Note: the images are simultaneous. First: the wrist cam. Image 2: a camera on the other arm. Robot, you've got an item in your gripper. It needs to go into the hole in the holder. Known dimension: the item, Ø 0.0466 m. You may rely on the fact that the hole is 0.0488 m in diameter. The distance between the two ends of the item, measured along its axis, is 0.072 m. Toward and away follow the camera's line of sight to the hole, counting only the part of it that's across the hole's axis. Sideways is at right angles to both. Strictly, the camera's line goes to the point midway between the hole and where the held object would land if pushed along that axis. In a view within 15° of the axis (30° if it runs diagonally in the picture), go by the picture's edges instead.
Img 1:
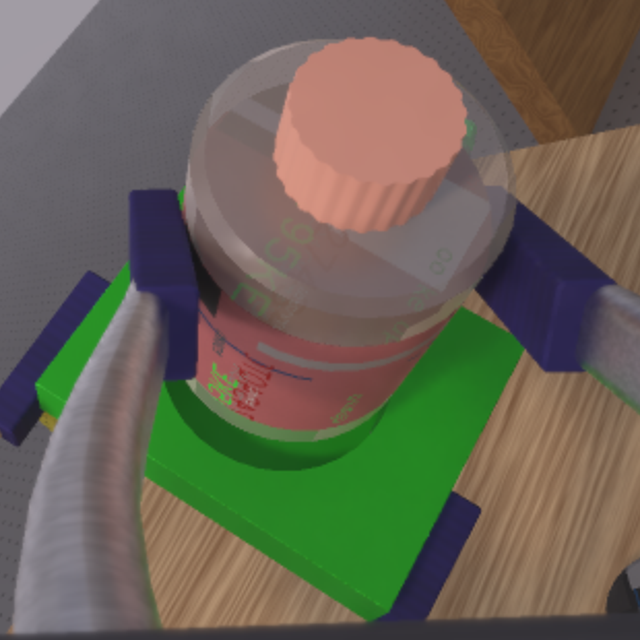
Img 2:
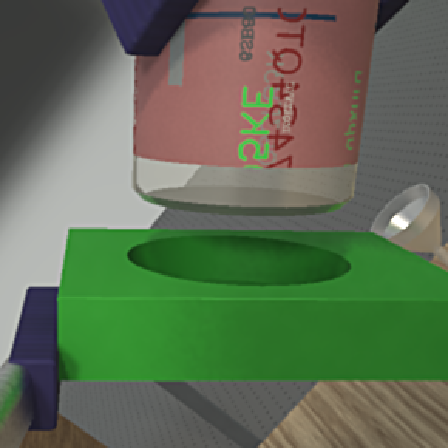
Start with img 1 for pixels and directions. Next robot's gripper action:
It's lined up and straight, so push it straight in.
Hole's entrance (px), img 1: [277, 355]
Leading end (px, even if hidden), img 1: [287, 330]
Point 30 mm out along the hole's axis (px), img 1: [303, 293]
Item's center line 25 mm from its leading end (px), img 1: [310, 272]
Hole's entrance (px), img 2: [236, 257]
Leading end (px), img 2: [239, 199]
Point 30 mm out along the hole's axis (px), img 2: [247, 114]
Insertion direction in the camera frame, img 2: [-0.02, 0.93, 0.36]
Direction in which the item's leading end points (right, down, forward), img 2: [-0.02, 0.93, 0.35]
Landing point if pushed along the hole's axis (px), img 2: [235, 256]
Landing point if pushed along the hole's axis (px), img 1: [277, 354]
